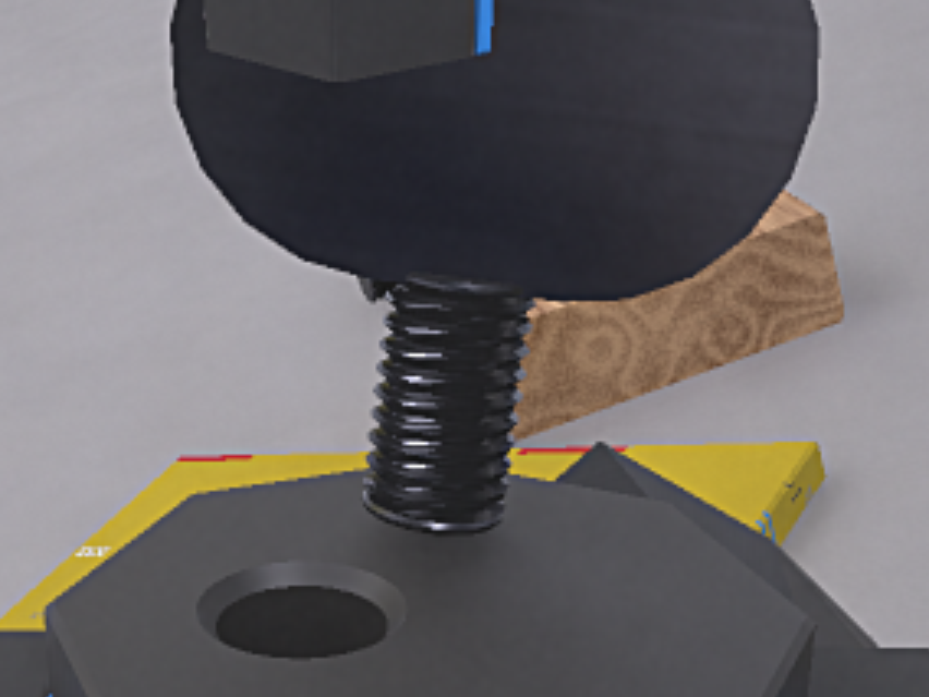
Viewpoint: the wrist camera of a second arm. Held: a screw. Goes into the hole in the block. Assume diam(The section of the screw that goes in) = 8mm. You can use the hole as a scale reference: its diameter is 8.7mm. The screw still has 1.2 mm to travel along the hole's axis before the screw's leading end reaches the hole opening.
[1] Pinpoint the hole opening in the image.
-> [301, 607]
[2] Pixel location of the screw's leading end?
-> [431, 511]
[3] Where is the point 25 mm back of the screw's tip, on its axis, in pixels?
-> [495, 40]
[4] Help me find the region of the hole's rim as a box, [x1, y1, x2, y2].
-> [215, 569, 387, 649]
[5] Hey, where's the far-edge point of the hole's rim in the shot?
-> [304, 569]
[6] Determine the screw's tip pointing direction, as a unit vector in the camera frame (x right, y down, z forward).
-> [-0.12, 0.93, 0.35]
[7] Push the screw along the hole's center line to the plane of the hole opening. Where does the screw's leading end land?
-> [431, 531]
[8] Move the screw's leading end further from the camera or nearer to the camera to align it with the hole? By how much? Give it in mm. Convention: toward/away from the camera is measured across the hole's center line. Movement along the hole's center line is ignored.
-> nearer, 9.1 mm
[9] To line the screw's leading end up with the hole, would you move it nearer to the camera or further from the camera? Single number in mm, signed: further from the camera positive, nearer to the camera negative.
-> -9.1
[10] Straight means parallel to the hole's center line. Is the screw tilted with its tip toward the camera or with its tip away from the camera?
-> It's tilted 6° with its tip toward the camera.
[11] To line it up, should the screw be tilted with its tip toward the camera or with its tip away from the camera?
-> Tilt it 6° with its tip away from the camera.
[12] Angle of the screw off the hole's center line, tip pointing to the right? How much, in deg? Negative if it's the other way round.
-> -6
